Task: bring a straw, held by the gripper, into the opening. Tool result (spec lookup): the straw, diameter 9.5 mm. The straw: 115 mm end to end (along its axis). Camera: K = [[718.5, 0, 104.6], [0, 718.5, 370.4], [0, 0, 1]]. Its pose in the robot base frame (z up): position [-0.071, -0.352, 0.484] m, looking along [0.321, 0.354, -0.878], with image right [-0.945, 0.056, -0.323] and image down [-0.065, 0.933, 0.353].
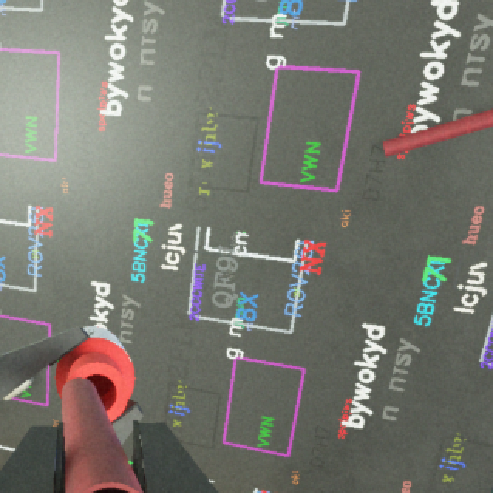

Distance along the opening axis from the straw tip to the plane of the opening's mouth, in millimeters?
Unclear from nearly end-on: probably 0 to 11 mm. A look from the side would help.
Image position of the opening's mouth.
(96, 393)
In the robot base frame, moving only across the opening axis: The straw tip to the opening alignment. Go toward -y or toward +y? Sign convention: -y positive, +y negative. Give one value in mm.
-0.3
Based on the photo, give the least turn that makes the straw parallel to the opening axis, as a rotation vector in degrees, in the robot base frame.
[-1, 2, 0]
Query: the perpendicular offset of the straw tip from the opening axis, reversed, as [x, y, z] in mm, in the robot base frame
[-4.5, 0.3, -1.7]
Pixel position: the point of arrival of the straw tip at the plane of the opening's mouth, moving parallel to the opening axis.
(79, 393)
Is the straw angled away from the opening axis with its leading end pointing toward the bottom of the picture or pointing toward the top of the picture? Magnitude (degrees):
Down, 1 degree
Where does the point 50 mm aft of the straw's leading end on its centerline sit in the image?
(86, 426)
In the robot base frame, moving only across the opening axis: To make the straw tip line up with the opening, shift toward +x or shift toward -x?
-x
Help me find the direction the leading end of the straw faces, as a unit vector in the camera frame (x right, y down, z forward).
[-0.07, -0.09, 0.99]
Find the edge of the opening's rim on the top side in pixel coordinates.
(96, 373)
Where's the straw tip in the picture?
(79, 394)
